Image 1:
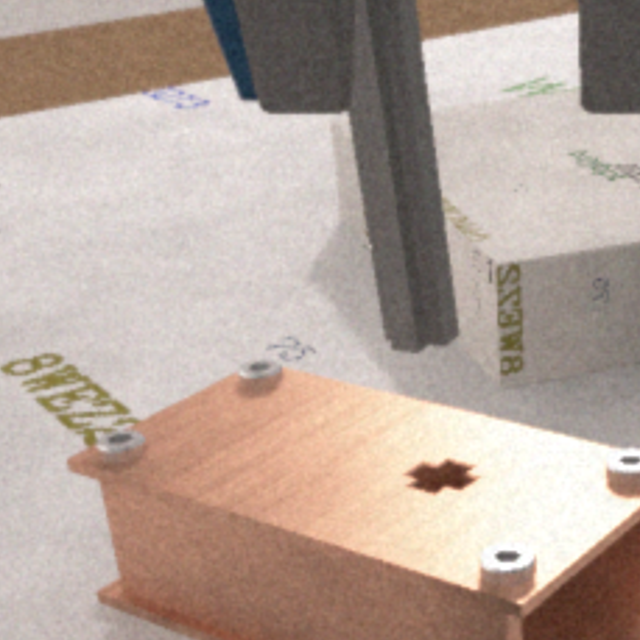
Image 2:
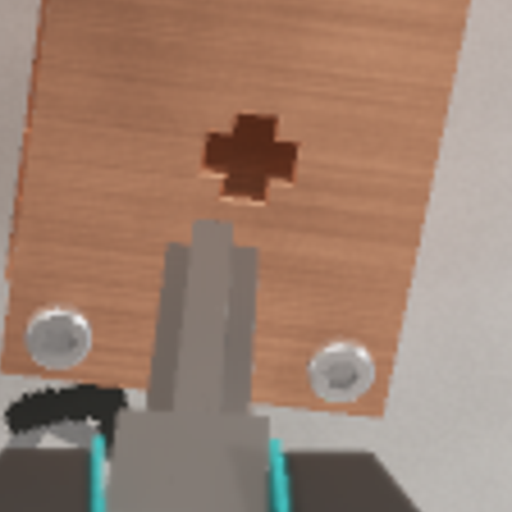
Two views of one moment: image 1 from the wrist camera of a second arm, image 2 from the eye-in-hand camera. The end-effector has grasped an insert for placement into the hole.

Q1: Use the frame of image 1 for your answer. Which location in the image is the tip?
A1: (422, 337)

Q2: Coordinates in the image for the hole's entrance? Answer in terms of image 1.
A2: (441, 475)

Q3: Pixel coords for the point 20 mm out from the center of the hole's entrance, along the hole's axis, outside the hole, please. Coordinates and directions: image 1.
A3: (432, 333)

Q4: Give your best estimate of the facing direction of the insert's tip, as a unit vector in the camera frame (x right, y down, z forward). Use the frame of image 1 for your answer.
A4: [0.11, 0.80, 0.59]

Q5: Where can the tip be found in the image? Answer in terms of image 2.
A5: (212, 263)

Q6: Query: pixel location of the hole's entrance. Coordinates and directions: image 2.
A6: (250, 158)

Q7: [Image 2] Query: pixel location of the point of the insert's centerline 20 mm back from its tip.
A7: (203, 354)

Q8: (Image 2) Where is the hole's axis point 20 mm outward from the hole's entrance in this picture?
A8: (260, 245)

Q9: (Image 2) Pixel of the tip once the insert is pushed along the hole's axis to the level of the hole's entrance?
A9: (204, 169)

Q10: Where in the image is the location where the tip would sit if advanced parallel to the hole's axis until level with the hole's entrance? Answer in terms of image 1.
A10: (433, 491)

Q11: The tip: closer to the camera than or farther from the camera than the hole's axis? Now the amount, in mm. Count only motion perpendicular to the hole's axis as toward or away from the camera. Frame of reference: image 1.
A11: 4 mm closer

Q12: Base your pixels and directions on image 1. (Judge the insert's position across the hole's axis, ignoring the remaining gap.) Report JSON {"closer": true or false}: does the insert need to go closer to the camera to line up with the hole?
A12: {"closer": false}

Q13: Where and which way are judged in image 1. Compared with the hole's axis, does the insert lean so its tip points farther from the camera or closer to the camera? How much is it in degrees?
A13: 2 degrees farther

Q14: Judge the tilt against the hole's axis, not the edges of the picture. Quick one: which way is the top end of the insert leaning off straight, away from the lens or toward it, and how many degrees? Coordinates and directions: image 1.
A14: Toward the lens, 2°

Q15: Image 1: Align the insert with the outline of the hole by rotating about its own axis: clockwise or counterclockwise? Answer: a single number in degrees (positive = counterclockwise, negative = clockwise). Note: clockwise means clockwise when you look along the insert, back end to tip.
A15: -7

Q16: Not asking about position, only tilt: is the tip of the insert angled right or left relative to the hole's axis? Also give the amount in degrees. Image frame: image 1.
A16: 4 degrees right

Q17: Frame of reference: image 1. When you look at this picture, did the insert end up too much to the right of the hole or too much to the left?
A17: left

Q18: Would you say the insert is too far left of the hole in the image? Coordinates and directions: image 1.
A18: Yes

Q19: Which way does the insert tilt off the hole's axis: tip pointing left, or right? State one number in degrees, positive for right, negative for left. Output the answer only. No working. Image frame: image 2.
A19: 4
